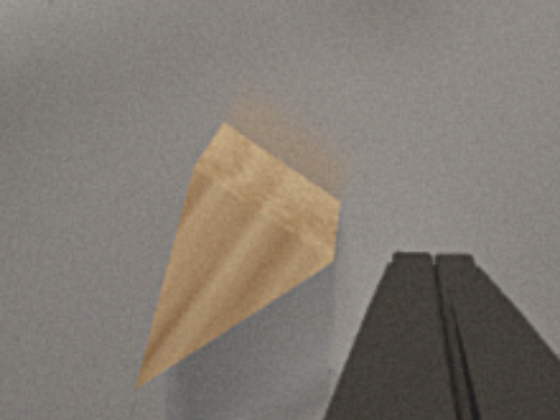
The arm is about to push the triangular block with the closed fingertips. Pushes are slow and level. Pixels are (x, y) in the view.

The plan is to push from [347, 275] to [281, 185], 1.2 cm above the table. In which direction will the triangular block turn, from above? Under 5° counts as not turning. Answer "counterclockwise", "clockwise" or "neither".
counterclockwise
